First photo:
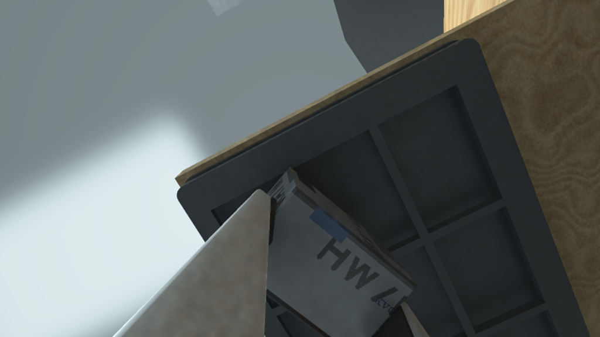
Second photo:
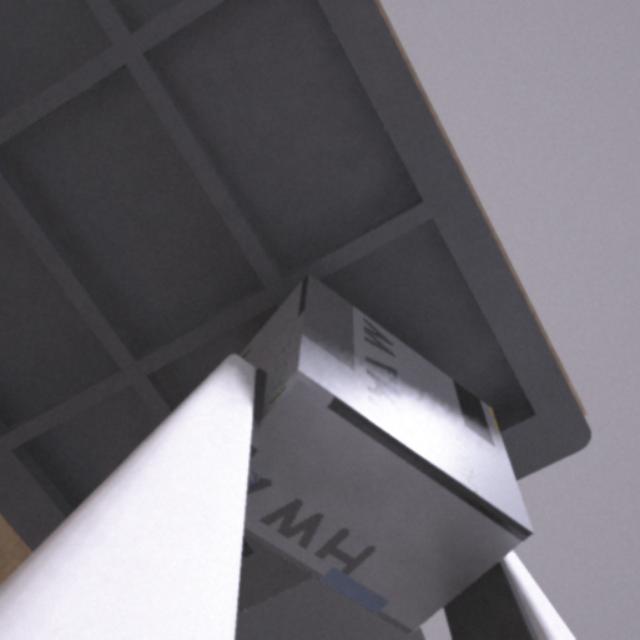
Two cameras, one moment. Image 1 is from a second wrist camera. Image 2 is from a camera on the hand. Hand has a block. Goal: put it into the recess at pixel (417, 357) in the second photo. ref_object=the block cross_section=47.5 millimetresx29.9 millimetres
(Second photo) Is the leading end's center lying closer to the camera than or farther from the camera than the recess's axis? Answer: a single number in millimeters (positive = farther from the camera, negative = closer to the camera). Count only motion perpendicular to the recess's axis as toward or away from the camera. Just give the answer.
2.7
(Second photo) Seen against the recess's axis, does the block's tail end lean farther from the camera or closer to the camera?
farther
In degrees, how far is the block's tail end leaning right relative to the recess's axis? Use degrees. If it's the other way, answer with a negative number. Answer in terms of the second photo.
-3
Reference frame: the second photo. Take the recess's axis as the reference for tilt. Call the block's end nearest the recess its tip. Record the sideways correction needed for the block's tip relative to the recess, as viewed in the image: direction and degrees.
Left, 3°
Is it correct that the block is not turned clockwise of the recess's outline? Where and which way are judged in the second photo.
Yes
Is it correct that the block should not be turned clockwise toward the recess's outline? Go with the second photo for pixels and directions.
No
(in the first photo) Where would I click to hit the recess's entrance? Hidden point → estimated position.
(277, 244)
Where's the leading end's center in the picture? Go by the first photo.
(311, 235)
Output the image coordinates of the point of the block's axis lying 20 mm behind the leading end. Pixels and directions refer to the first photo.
(318, 254)
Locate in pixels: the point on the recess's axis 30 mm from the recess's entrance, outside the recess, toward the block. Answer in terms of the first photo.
(275, 285)
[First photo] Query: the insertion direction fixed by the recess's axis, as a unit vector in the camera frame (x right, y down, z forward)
[-0.04, -0.25, 0.97]
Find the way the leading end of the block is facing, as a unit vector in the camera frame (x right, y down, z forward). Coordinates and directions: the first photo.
[-0.08, -0.15, 0.99]
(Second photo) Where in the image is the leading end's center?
(355, 391)
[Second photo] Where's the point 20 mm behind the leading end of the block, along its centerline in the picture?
(357, 450)
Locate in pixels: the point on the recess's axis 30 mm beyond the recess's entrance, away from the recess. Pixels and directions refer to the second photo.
(442, 427)
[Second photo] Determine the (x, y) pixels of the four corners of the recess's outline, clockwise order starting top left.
(291, 295), (432, 217), (536, 414), (404, 479)
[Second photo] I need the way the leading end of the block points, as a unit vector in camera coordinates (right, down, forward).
[0.03, -0.42, 0.90]
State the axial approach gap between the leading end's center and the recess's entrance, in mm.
3.9
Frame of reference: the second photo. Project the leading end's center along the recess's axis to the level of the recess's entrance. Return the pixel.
(354, 383)
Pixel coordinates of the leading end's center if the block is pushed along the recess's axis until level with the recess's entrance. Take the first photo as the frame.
(311, 231)
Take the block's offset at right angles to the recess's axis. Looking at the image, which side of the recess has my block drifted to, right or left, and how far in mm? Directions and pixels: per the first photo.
Right, 13.5 mm
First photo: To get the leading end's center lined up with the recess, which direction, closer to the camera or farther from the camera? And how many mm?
4.9 mm farther
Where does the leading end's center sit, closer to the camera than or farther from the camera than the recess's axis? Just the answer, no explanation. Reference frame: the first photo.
closer
